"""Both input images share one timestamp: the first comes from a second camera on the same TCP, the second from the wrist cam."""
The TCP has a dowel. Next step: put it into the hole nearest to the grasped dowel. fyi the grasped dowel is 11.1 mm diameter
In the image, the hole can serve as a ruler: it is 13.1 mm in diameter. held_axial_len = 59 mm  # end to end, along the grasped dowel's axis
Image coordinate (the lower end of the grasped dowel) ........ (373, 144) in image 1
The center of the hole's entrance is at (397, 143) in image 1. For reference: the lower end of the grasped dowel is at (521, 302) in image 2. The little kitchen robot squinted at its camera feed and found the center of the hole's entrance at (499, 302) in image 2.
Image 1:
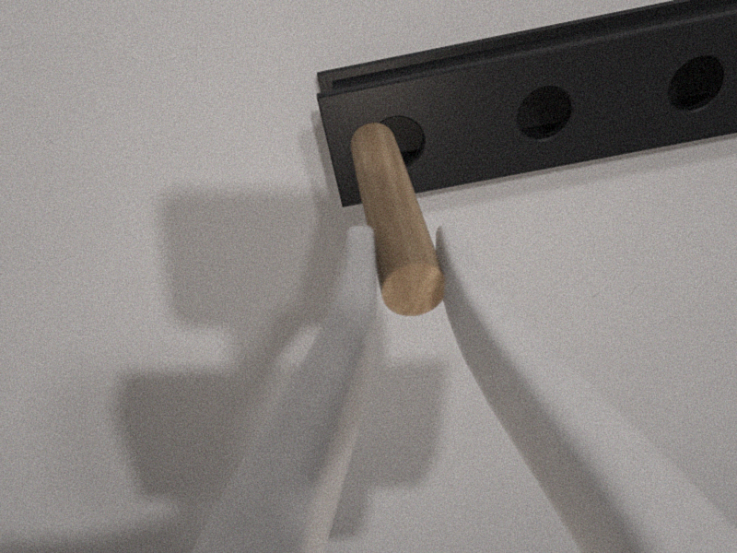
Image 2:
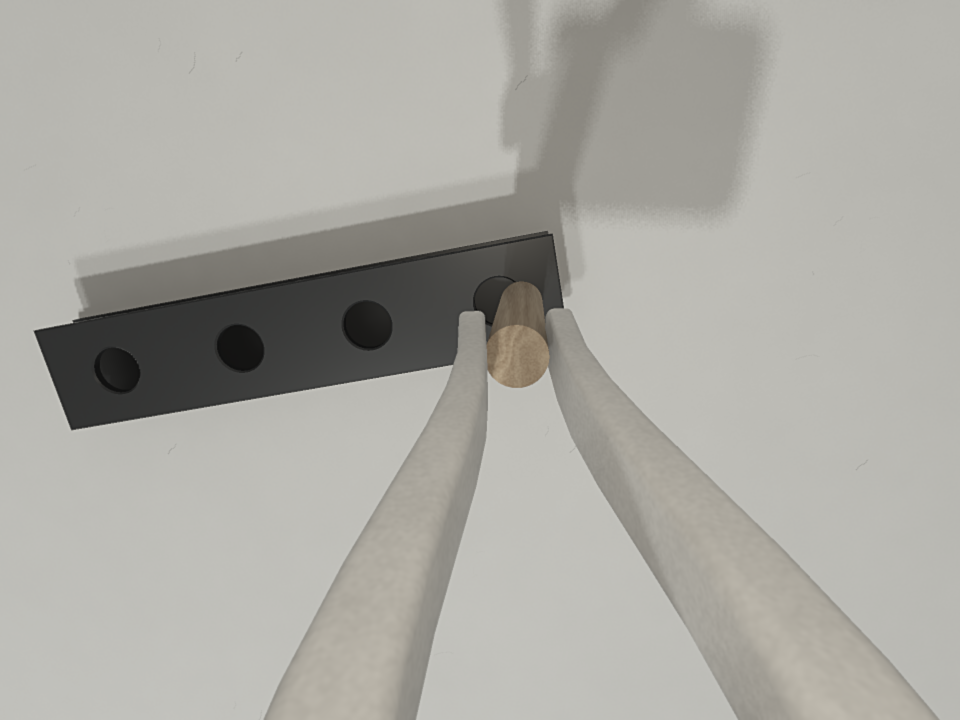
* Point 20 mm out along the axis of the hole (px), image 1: (406, 180)
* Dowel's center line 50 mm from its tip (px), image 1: (405, 258)
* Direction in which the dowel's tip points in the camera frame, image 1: [-0.11, -0.58, 0.80]
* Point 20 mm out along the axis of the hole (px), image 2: (499, 315)
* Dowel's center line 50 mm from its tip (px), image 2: (517, 344)
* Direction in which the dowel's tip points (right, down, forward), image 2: [0.08, -0.25, 0.96]
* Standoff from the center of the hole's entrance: 0.4 mm
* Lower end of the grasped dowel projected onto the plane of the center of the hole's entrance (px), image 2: (521, 302)
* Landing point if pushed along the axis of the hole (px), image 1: (372, 143)
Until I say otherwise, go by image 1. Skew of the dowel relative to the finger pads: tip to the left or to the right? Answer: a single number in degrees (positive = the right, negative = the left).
-5
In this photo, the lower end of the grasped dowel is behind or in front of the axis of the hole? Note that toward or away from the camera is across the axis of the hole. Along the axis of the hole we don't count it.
In front
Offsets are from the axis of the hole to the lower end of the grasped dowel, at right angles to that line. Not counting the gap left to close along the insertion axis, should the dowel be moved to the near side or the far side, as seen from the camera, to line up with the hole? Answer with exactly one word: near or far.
far
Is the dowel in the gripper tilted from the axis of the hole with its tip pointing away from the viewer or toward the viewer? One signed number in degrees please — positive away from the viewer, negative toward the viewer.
-1
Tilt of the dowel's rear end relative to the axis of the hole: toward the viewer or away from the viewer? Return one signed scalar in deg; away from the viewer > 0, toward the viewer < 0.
1
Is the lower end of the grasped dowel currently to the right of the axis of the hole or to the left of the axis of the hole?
Left
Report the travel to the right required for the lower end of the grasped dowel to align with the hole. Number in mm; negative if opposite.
5.9
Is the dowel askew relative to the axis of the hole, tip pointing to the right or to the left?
Left
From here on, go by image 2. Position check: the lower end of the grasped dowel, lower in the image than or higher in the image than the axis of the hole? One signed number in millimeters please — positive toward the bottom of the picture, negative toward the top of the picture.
0.0
